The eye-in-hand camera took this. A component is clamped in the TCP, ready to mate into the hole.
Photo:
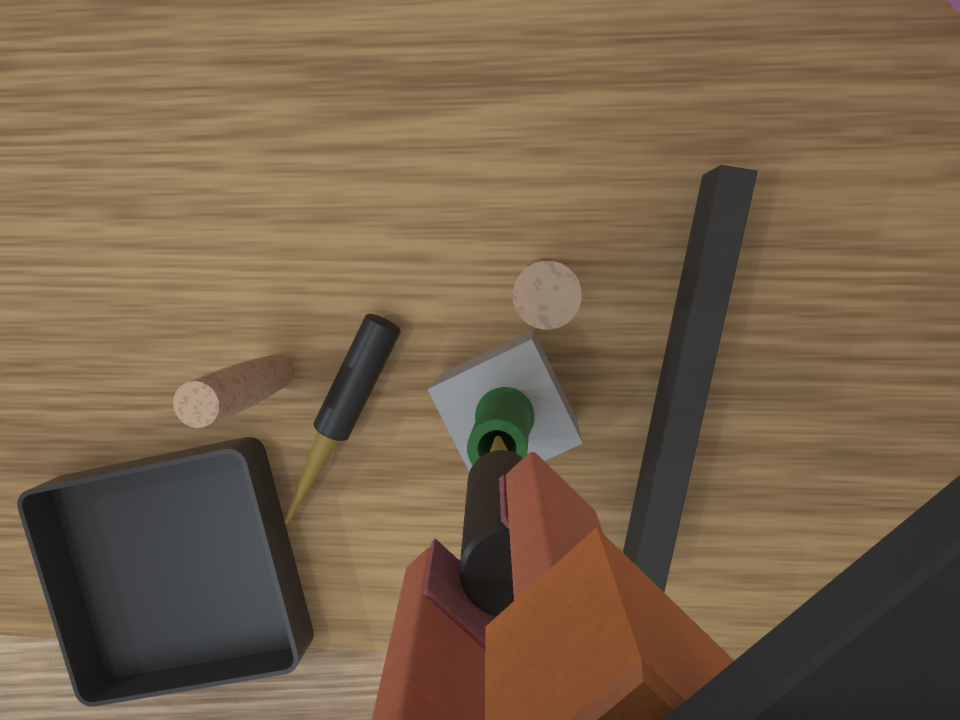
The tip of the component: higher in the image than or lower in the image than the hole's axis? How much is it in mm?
4.1 mm higher

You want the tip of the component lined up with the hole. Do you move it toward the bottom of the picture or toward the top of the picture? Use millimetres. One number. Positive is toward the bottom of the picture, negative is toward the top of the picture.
+4.1

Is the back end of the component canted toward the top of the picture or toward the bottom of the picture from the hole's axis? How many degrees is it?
1° up

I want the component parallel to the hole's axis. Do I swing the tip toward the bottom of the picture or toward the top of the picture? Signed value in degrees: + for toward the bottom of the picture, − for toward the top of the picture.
-1
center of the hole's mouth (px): (497, 449)
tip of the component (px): (498, 439)
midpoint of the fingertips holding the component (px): (499, 539)
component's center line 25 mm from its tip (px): (499, 456)
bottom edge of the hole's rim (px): (497, 468)
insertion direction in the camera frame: [0.08, -0.13, 0.99]
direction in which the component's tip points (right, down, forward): [0.01, -0.12, 0.99]
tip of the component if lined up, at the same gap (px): (496, 450)
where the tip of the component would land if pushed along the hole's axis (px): (498, 438)
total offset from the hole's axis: 4.1 mm
